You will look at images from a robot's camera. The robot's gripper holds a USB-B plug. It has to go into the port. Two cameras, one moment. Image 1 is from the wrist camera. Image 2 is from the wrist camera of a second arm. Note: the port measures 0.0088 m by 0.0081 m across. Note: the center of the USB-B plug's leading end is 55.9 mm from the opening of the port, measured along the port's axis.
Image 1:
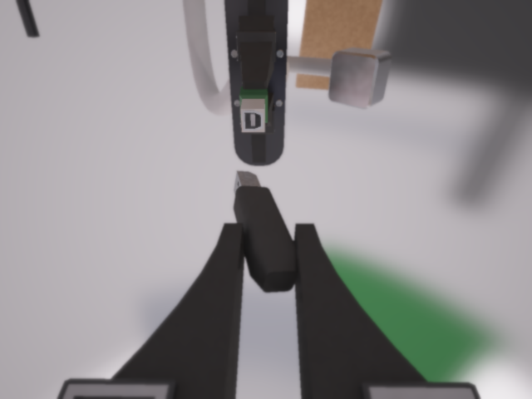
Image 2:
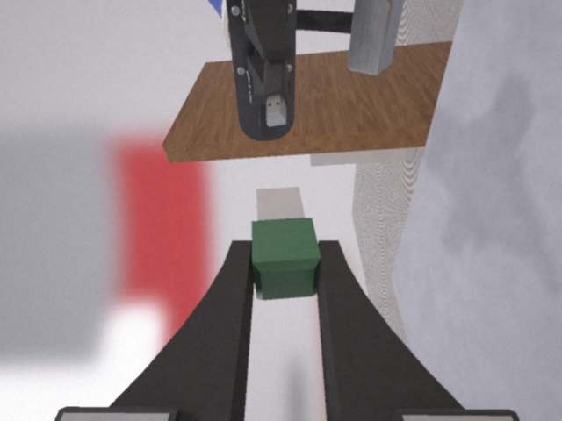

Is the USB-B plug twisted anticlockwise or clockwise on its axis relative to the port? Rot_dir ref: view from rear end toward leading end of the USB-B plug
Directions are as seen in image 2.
Clockwise
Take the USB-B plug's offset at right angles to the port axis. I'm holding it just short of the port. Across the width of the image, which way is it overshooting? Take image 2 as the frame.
To the right.
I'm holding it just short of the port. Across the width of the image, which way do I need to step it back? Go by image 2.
To the left.
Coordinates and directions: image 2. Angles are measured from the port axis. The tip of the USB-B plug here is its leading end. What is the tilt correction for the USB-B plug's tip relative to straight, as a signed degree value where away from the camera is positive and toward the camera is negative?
-13°
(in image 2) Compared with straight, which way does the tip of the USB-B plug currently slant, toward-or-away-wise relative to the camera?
Away from the camera
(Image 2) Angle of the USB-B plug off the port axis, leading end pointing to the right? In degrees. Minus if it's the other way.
-7
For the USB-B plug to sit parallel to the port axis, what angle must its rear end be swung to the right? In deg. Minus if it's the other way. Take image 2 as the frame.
-7
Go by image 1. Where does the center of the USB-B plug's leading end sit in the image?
(245, 180)
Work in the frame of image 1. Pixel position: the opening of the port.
(252, 120)
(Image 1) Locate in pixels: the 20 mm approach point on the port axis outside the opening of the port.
(251, 139)
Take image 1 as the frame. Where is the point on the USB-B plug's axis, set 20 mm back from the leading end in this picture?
(256, 213)
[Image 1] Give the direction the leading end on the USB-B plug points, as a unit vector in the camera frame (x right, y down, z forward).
[-0.23, -0.54, 0.81]
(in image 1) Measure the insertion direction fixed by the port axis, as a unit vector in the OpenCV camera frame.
[0.00, -0.64, 0.77]
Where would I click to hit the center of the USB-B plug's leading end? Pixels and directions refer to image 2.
(275, 119)
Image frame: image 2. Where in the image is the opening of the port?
(278, 203)
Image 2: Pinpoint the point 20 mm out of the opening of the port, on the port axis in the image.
(273, 165)
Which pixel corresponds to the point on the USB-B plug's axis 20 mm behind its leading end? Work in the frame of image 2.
(276, 91)
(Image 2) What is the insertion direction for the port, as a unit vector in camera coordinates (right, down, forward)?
[0.08, 0.68, -0.73]
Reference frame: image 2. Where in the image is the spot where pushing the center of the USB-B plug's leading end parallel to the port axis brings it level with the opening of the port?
(288, 204)
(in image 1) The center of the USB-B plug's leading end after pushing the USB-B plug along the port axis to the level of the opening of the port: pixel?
(251, 115)
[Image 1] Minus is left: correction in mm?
1 mm
